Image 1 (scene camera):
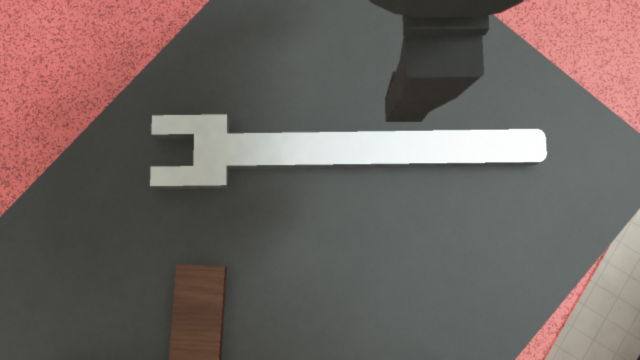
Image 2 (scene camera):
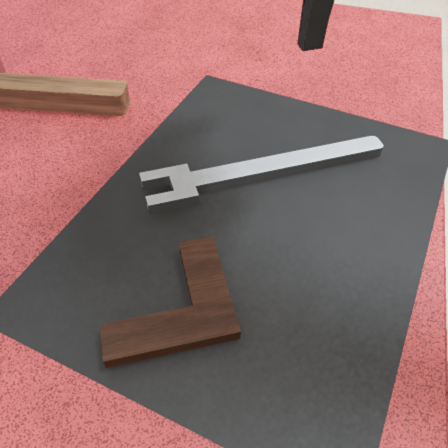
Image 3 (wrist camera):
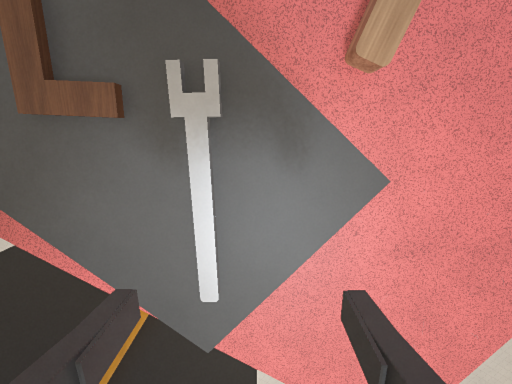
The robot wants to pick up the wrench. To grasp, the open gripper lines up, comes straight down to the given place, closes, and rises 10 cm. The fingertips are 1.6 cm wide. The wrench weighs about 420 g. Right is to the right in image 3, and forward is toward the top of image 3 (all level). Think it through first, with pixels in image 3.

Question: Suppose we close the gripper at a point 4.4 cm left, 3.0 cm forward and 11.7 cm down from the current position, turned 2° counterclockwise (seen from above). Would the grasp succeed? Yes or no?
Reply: Open fingertips: [150, 186] and [252, 183]
Their height above the table: 0.8 cm
Way in: clear.
The fingers overlap it by 0.3 cm from their tips.
Width at the pads: 1.8 cm
Once gripped, the pads press on it head-on.
Weight: about 420 g
Center of mass: [202, 184], 0.1 cm horizontally from the middle of where it's gripped
The pads can hold that.
Answer: Yes
